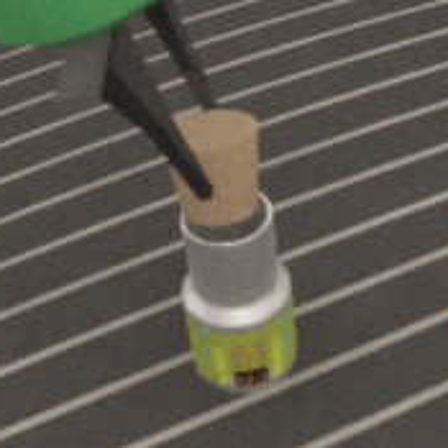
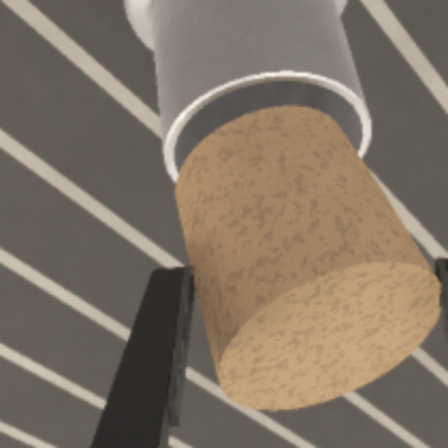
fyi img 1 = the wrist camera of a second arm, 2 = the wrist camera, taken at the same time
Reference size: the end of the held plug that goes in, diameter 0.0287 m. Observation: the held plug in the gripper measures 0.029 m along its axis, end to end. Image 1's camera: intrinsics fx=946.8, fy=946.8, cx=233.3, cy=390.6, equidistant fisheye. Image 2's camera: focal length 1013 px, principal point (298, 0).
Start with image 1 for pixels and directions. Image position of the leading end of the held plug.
(220, 205)
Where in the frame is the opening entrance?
(225, 213)
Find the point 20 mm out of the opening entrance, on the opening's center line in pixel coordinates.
(219, 167)
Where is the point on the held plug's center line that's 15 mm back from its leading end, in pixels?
(215, 166)
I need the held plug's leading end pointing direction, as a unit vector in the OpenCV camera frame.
[0.10, 0.75, 0.66]
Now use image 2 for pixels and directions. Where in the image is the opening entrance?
(269, 147)
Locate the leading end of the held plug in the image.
(262, 170)
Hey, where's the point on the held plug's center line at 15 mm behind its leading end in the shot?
(297, 252)
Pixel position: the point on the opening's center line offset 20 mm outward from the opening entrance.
(291, 259)
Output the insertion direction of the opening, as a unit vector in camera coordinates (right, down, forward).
[-0.17, -0.66, 0.73]
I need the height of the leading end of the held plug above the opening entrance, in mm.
5
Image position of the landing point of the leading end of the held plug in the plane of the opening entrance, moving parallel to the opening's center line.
(257, 143)
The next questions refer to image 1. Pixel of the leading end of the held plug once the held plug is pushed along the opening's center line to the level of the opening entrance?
(221, 217)
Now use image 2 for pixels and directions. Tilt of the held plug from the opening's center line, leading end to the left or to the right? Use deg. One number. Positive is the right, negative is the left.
-10
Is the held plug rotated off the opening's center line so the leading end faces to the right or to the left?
Left
